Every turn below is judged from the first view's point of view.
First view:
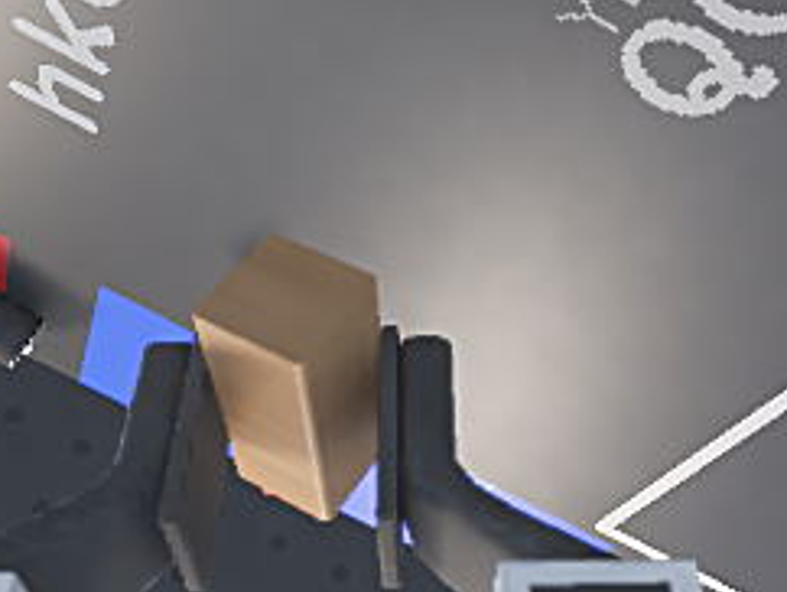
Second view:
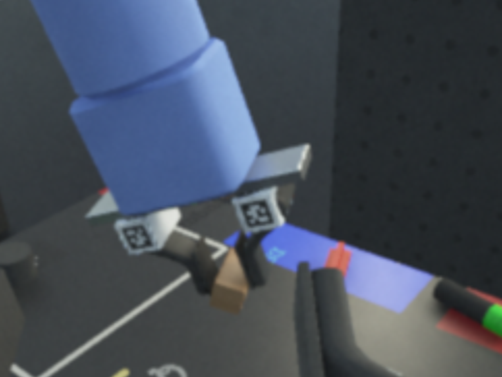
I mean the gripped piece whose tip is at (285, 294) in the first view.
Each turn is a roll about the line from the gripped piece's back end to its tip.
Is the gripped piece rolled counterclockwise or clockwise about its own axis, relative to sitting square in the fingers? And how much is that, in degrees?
32 degrees clockwise
